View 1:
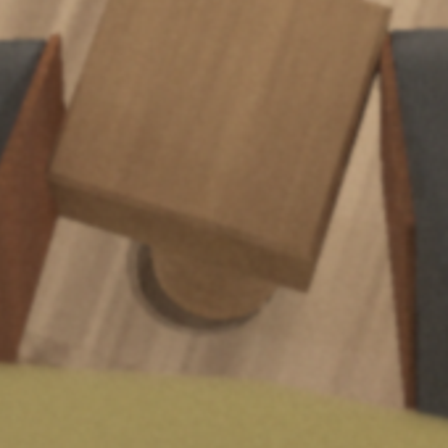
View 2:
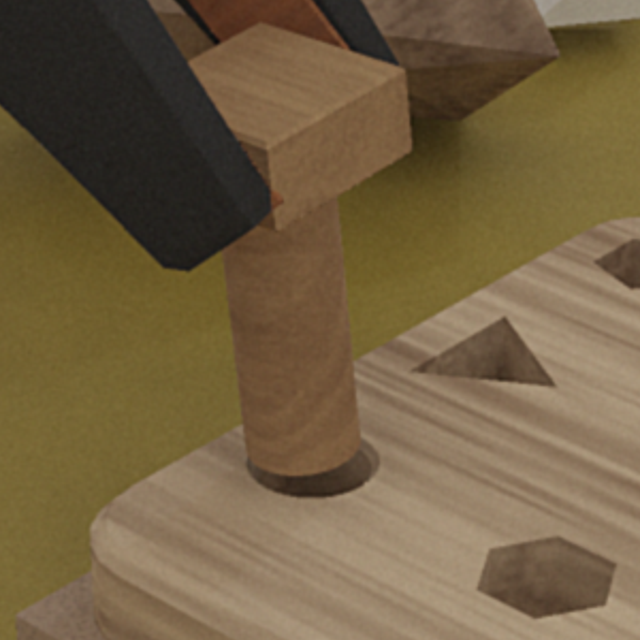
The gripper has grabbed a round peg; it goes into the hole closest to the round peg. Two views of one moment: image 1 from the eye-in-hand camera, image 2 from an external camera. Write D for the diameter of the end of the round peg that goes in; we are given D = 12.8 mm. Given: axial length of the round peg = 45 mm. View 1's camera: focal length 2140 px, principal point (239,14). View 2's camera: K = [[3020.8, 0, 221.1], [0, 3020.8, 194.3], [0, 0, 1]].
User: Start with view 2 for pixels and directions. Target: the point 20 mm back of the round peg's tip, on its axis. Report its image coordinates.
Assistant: (286,287)
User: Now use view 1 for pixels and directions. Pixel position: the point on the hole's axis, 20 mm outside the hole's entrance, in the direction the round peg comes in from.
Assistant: (190,186)
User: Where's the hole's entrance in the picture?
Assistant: (203,260)
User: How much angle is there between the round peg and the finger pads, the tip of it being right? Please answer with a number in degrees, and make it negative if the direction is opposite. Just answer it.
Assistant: -3
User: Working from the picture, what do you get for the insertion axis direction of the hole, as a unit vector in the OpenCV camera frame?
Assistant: [0.04, 0.42, 0.90]
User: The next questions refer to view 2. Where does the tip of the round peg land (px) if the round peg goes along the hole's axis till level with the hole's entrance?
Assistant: (303,468)
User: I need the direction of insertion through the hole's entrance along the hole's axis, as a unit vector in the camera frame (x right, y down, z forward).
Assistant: [0.03, 0.89, 0.46]
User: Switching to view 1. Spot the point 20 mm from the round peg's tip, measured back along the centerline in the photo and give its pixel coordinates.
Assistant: (220,188)
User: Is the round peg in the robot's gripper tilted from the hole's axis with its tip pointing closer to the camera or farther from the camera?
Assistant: farther
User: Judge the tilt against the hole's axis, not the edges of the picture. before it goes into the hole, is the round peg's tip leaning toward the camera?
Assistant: no
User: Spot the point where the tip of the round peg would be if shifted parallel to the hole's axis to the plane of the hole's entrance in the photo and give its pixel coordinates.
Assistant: (222,263)
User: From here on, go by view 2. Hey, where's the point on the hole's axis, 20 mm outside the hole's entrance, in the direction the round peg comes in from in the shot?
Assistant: (310,306)
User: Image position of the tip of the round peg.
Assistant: (303,442)
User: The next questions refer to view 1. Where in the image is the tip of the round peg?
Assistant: (220,251)
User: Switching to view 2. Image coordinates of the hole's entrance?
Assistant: (313,462)
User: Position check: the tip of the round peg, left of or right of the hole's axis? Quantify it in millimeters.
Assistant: 1.1 mm left
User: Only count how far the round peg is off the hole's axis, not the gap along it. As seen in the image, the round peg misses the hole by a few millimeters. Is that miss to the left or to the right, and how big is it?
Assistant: To the left, 1.1 mm
